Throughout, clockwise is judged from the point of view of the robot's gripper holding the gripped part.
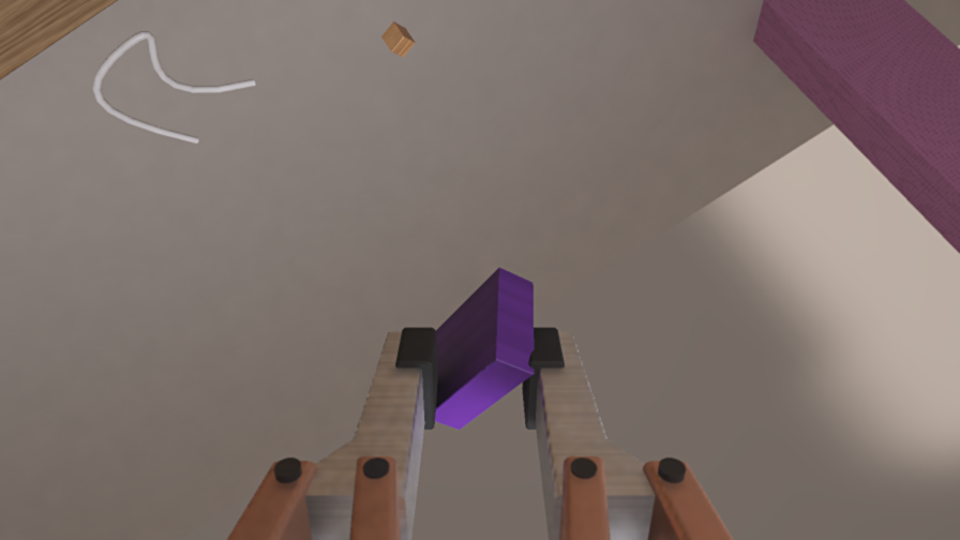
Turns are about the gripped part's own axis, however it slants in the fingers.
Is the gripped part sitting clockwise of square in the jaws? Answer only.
Yes
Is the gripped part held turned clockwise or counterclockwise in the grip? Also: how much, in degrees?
32 degrees clockwise
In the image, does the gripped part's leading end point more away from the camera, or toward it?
Away
